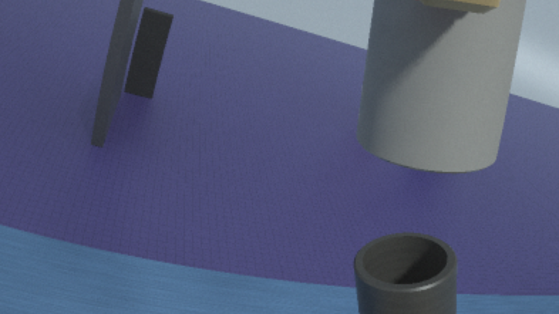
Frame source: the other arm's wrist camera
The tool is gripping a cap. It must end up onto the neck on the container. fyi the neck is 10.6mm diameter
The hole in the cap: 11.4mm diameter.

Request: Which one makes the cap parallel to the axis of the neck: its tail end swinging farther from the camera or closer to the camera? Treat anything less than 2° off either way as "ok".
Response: Closer
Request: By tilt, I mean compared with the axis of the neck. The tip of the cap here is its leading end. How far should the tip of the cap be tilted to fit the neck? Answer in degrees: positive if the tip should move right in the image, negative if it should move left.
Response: +11°
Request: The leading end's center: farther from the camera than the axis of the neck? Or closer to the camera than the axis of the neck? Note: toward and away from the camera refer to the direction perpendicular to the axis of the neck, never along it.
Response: Farther
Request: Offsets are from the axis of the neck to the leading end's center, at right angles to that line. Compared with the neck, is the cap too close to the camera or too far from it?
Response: Too far
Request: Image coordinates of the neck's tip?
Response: (405, 258)
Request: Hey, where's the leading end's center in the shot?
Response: (426, 146)
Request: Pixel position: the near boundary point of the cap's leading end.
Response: (430, 173)
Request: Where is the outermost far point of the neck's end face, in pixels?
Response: (405, 231)
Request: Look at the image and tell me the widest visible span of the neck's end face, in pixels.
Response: 103
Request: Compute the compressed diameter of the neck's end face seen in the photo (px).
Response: 59
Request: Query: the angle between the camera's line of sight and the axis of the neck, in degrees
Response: 55
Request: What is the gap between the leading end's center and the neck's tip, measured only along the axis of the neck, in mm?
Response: 10.9
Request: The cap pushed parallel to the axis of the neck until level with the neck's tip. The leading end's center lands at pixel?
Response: (428, 238)
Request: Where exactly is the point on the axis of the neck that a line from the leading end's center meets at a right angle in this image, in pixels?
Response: (400, 162)
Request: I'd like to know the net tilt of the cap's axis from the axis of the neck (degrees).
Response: 11
